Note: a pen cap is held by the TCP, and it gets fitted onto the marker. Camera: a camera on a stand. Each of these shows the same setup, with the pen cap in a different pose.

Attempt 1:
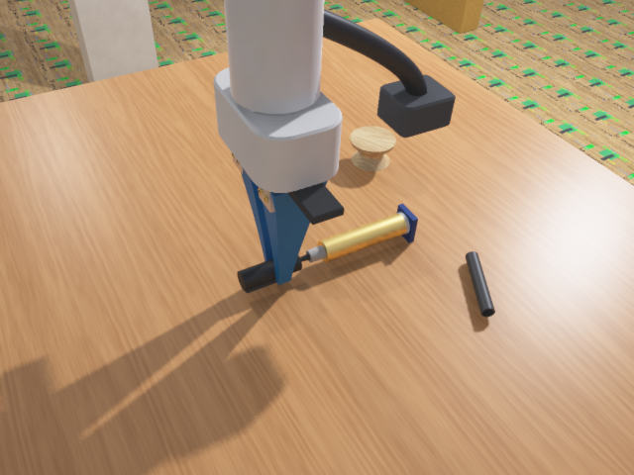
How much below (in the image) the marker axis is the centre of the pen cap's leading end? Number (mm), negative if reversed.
0
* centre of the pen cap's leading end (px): (297, 260)
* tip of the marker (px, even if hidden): (299, 260)
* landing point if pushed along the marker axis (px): (299, 259)

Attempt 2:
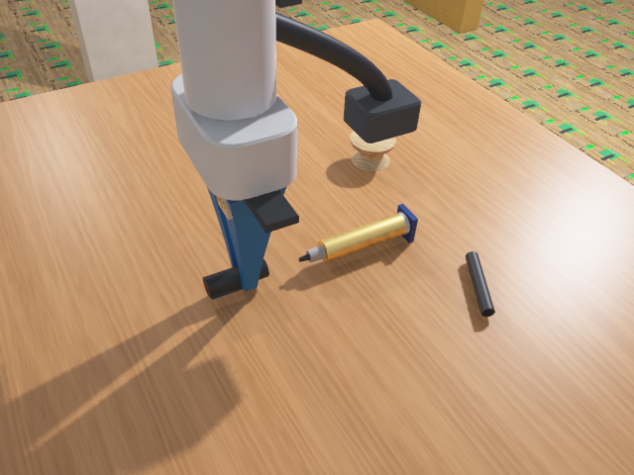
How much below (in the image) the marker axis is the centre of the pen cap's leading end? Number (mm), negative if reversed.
-4
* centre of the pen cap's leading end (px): (265, 267)
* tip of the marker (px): (299, 260)
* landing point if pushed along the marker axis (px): (296, 255)

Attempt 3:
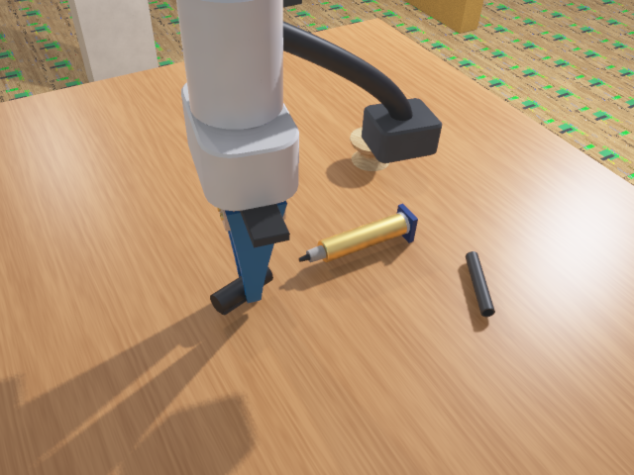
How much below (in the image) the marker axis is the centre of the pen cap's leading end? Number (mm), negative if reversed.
0
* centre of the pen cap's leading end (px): (266, 271)
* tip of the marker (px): (299, 260)
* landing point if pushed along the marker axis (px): (299, 260)

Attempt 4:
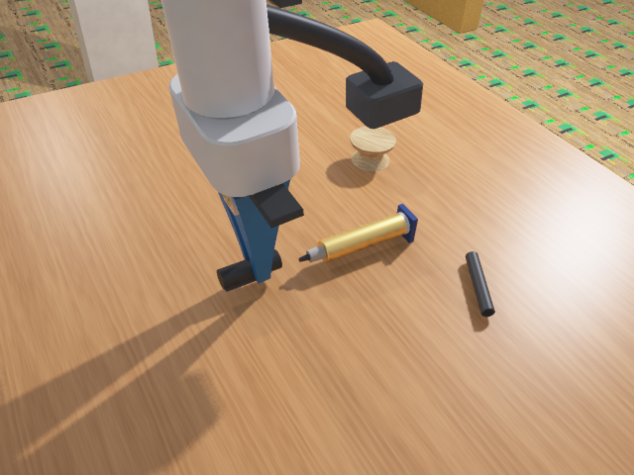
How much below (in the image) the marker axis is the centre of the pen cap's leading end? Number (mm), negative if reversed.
-6
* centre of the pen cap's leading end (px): (278, 258)
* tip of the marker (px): (299, 260)
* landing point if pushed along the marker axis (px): (295, 252)

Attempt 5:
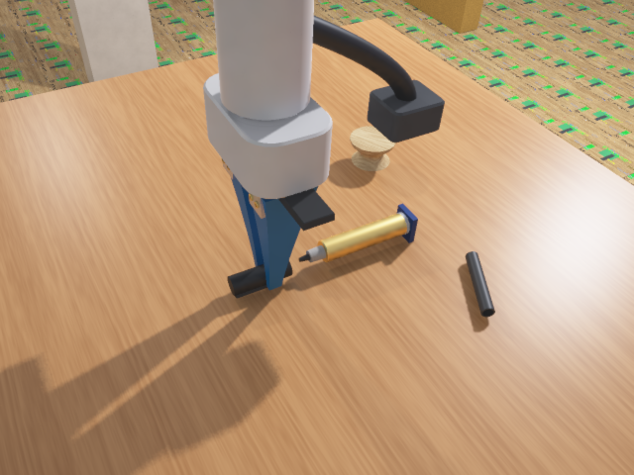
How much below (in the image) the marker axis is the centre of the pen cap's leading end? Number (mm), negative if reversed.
1
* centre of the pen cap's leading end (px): (288, 265)
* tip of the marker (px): (299, 260)
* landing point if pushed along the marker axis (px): (299, 262)

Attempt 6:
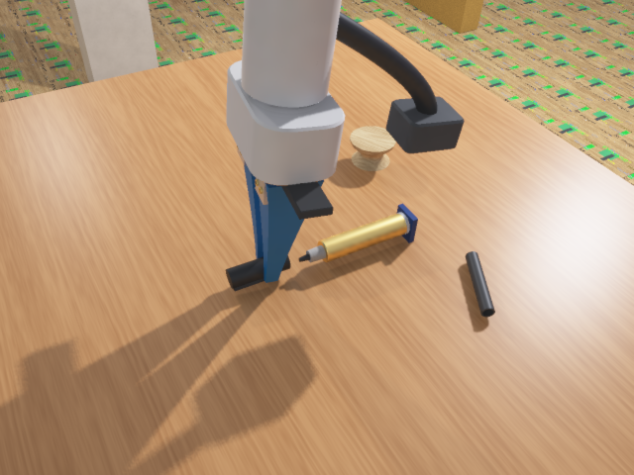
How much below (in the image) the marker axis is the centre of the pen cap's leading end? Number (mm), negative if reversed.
-4
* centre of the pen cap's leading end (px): (286, 259)
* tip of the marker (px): (299, 260)
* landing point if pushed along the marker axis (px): (296, 255)

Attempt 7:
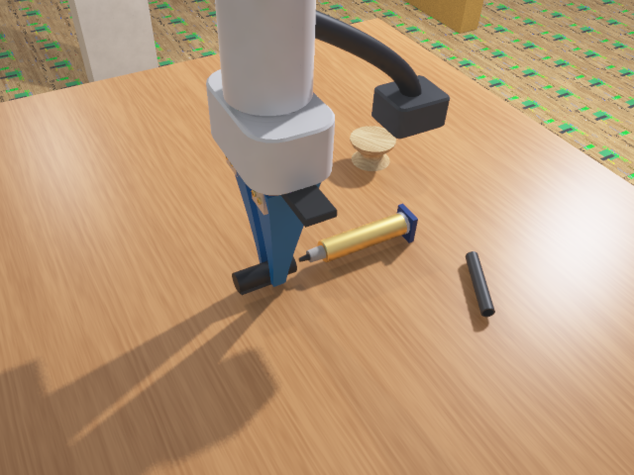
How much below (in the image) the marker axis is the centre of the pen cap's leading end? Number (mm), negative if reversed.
0
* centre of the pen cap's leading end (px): (292, 262)
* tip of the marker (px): (299, 260)
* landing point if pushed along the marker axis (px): (299, 260)

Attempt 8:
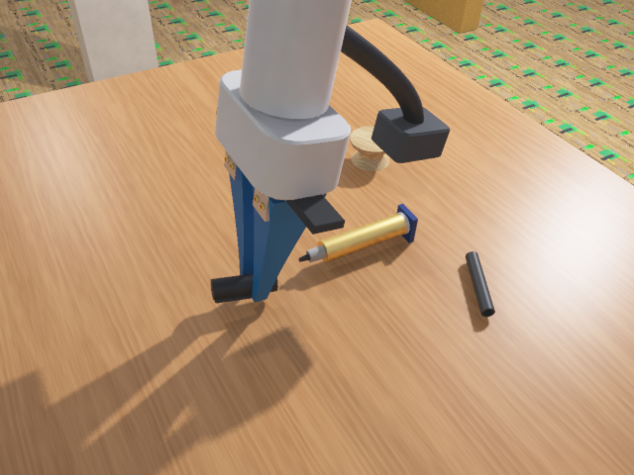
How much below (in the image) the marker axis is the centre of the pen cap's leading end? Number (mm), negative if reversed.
9
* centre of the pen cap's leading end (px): (275, 280)
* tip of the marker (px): (299, 260)
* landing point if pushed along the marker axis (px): (306, 269)
